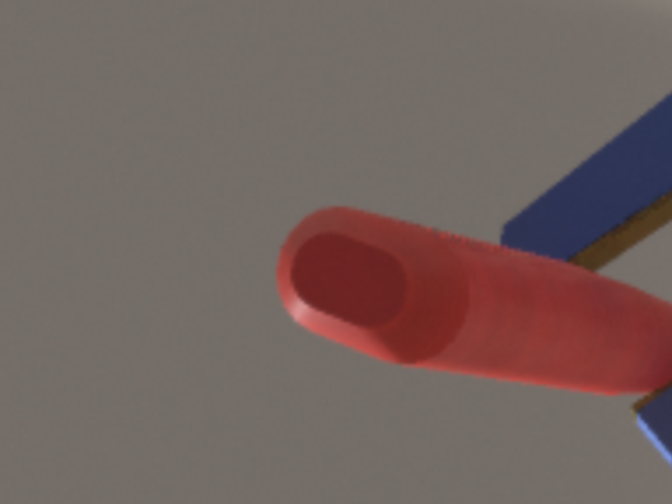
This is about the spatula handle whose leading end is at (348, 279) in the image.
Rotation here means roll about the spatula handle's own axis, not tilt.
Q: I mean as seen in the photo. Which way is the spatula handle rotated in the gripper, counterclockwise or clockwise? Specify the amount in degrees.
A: counterclockwise, 30°
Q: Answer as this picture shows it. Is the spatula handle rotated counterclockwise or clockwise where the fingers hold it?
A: counterclockwise
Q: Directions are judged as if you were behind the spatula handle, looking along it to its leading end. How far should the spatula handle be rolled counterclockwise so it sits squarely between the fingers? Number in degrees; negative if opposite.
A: 30
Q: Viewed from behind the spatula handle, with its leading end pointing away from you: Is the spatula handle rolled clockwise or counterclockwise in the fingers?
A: clockwise
